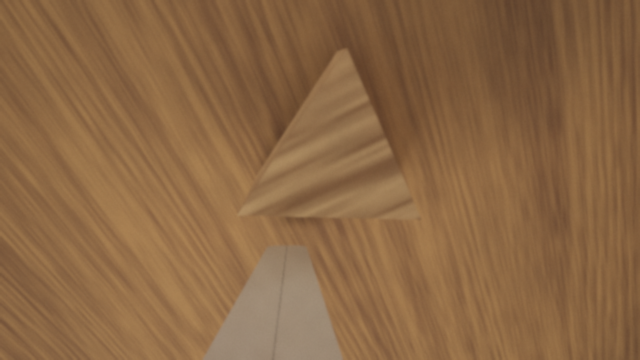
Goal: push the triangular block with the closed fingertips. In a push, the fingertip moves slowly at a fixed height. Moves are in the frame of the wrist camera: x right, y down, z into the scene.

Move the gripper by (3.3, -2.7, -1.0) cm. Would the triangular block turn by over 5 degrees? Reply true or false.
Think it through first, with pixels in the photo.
The push goes from (287, 251) to (383, 176).
In the photo, it goes mostly right.
The center of mass is at (331, 151).
The push's line passes below the center of mass.
Pushing right, below the center of mass, turns it counterclockwise.
Answer: true
